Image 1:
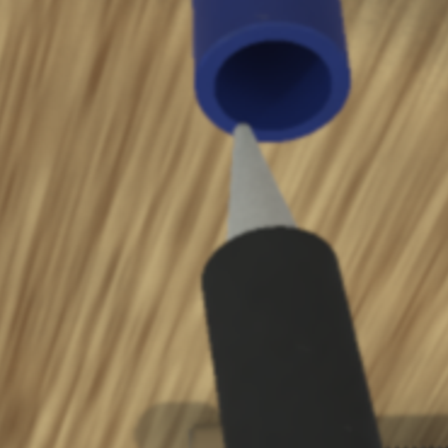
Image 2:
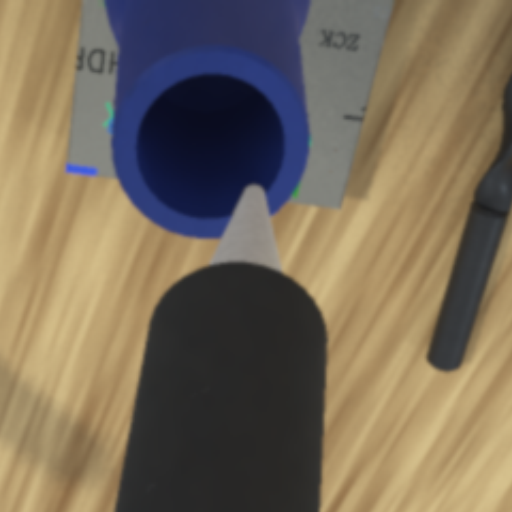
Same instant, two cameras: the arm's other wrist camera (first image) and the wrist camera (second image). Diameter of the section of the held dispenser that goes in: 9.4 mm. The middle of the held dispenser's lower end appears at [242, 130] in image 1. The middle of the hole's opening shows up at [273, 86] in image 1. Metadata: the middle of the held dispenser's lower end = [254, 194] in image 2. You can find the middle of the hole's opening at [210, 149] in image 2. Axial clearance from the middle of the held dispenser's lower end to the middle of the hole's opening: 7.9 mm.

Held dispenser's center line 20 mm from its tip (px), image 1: [265, 252]
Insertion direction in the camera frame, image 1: [-0.05, -0.65, 0.76]
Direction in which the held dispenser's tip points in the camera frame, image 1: [-0.14, -0.64, 0.76]
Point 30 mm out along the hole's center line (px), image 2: [213, 329]
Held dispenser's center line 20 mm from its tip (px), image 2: [239, 319]
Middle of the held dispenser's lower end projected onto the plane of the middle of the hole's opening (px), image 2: [251, 152]
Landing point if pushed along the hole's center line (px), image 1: [239, 87]
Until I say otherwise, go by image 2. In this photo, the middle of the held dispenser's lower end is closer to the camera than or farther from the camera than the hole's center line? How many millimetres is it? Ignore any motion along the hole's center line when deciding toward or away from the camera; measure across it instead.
0.6 mm farther
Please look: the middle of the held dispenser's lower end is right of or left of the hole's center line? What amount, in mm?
3.9 mm right
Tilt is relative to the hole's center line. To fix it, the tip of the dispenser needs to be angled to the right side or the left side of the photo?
It needs to be angled to the left side.
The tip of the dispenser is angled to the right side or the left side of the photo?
It is angled to the right side.
